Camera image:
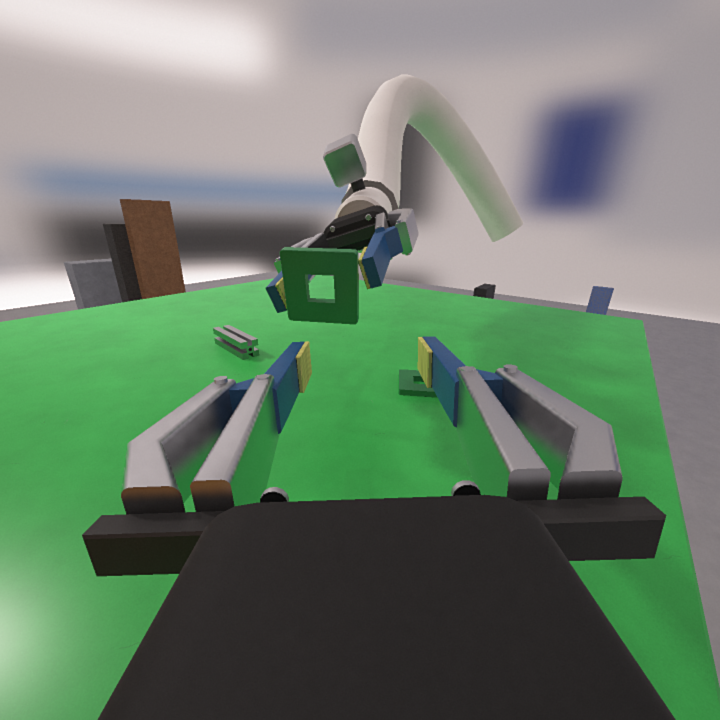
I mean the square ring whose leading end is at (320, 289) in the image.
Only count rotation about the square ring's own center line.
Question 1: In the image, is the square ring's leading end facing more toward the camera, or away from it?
Toward
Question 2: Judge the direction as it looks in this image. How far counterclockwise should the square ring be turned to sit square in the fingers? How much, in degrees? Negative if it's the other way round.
+18
